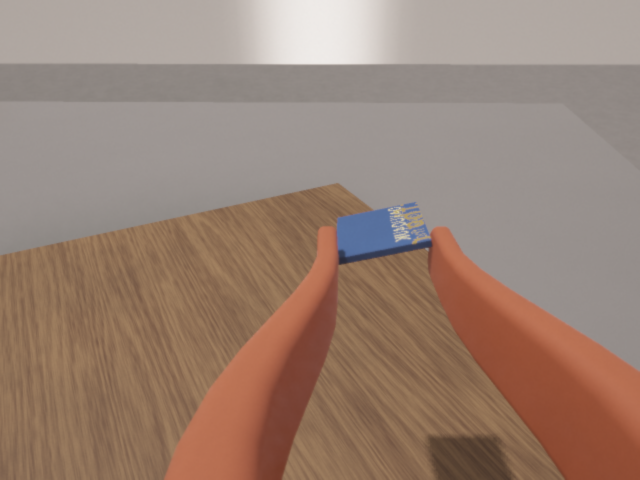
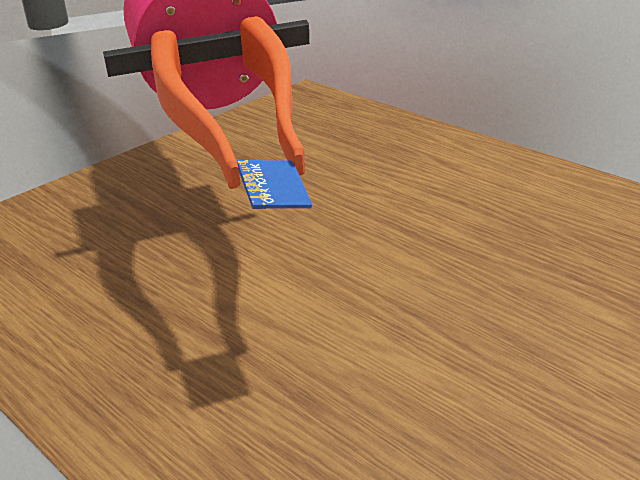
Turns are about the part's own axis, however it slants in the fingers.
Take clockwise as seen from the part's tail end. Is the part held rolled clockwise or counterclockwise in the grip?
counterclockwise

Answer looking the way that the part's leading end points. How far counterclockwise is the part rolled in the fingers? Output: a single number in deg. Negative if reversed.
+13

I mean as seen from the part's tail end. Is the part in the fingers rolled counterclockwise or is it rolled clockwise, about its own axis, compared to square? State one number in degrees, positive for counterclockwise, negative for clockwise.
+13

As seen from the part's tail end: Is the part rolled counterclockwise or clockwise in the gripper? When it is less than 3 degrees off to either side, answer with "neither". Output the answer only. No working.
counterclockwise
